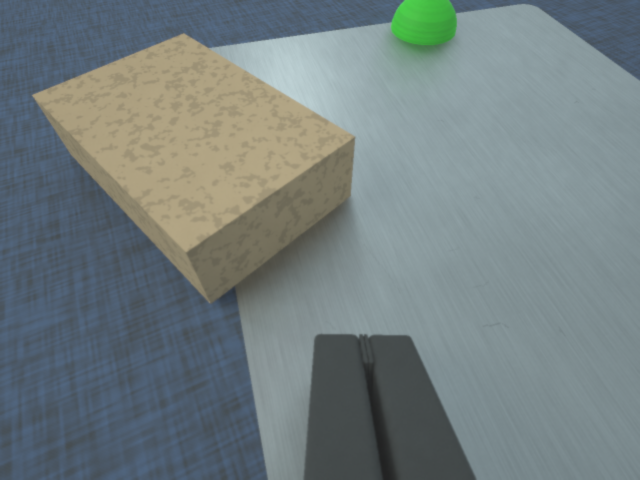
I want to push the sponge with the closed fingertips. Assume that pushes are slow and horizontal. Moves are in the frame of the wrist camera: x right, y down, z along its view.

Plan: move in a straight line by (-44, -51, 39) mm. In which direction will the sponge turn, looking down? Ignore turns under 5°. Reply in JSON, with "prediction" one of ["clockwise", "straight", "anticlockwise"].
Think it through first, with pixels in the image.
The push goes from (362, 374) to (232, 202).
In the image, it goes mostly up.
The center of mass is at (195, 146). Projected to the push's height, it's at (198, 155).
The push's line passes through the center of mass.
Pushing up, through the center of mass, slides it with almost no turn.
Answer: {"prediction": "straight"}

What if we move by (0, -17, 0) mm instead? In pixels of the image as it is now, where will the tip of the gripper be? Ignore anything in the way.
(362, 310)

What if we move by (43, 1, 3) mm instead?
(512, 373)

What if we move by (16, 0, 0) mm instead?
(421, 374)
